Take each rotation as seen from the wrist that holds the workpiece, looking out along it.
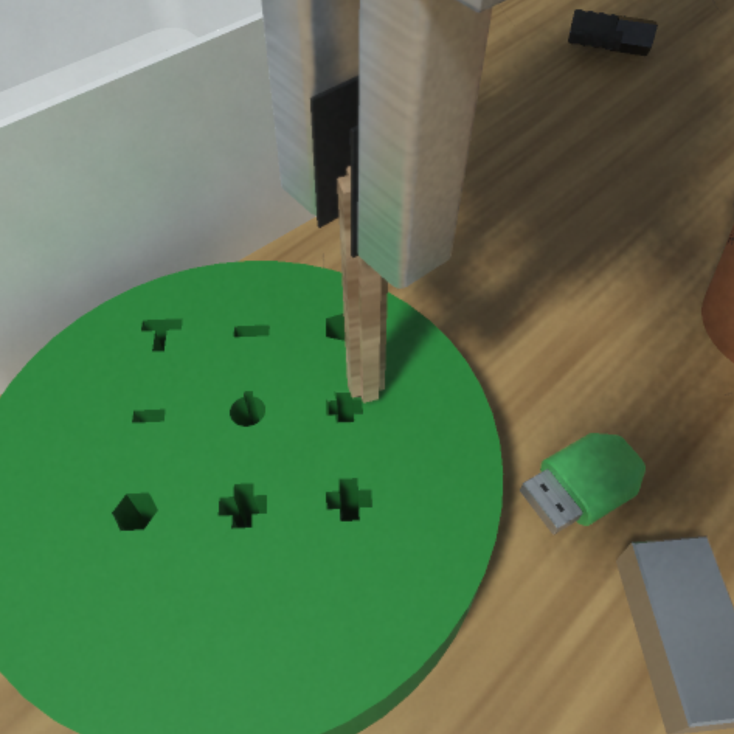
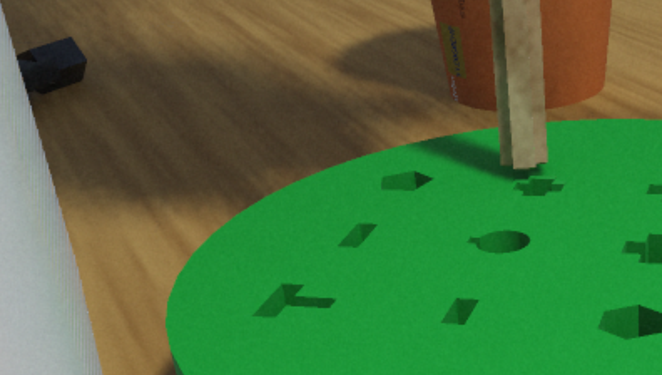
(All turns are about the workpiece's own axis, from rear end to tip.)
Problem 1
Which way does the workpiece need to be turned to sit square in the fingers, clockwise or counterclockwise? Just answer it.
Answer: Counterclockwise
